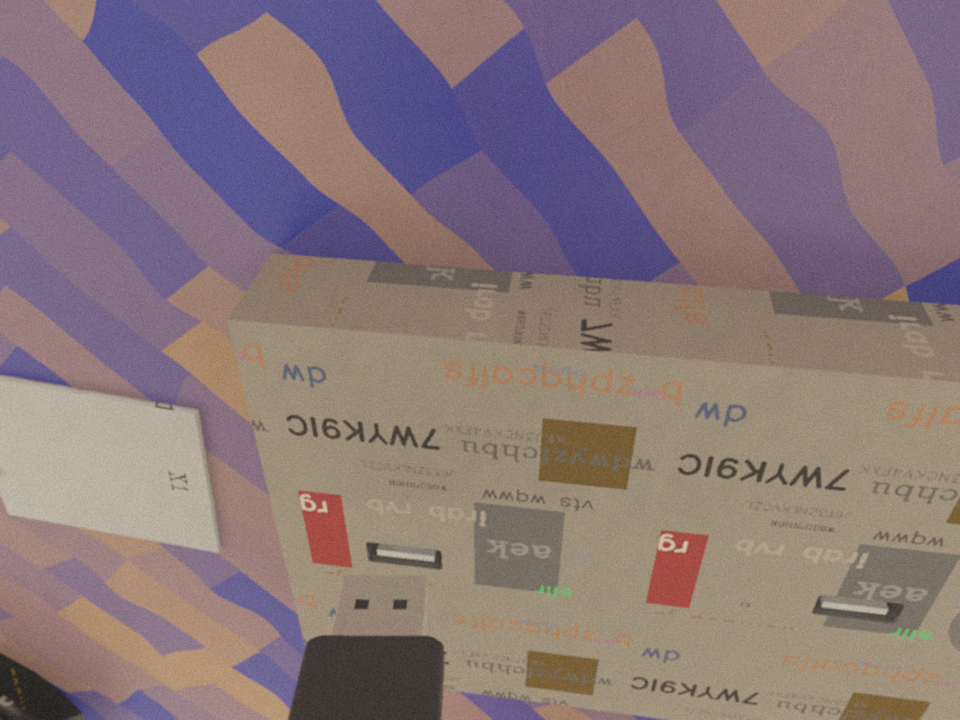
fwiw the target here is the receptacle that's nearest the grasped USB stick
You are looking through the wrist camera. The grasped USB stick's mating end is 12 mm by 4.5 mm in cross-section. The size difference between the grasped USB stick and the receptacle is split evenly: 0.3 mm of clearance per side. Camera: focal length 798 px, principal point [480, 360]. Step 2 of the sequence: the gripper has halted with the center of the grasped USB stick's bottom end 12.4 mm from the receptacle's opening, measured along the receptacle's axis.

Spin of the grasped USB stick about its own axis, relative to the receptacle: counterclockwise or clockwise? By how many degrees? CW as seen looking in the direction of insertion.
1° counterclockwise
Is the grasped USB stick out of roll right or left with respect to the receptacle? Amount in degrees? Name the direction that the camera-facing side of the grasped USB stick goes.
1° left
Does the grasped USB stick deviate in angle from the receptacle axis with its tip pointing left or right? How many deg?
5° left
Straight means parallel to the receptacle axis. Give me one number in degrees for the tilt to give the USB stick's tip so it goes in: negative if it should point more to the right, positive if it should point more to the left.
-5°
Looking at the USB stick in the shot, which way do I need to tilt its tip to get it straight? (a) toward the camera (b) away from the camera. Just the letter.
a
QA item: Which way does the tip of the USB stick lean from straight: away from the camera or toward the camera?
The tip leans 9° away from the camera.
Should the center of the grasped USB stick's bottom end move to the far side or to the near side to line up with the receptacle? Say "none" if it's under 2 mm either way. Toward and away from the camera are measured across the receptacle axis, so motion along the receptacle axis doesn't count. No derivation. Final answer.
Far side
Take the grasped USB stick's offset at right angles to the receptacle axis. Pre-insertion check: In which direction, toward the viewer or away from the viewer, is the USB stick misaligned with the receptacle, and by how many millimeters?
Toward the viewer, 9.0 mm
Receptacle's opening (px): [404, 556]
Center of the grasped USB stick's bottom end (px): [386, 585]
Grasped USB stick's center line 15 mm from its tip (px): [373, 672]
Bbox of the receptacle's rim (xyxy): [365, 541, 442, 570]
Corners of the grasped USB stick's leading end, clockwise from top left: [344, 573], [427, 574], [428, 596], [346, 596]
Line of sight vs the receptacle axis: 53°
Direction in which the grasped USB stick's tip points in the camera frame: [0.01, -0.50, 0.86]
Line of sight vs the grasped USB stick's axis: 46°
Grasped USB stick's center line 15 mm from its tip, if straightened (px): [359, 680]
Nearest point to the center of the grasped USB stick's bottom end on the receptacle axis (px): [386, 621]
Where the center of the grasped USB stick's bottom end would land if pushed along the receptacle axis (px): [405, 519]
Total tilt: 11°
